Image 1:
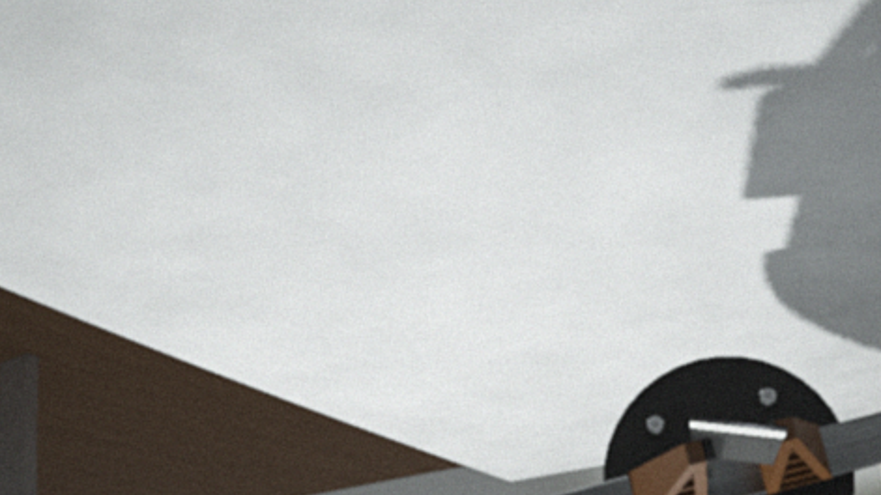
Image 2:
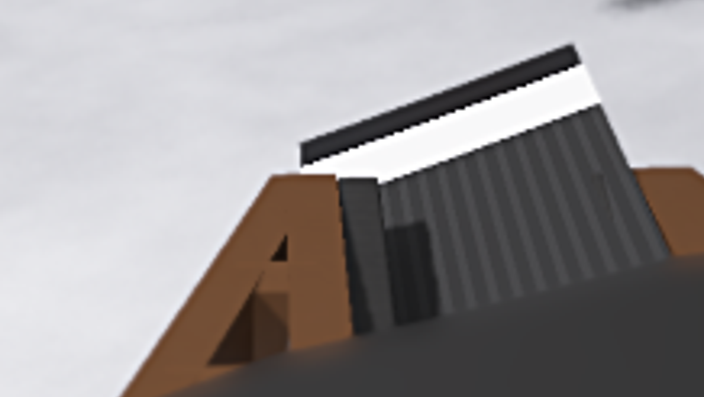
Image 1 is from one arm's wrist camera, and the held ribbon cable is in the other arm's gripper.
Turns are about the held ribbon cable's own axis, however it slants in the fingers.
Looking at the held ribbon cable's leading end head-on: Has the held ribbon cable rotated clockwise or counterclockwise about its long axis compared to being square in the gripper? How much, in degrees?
Clockwise, 21°
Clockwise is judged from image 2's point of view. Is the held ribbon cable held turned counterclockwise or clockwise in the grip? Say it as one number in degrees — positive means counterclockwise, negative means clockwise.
21
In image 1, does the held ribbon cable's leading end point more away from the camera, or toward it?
Toward
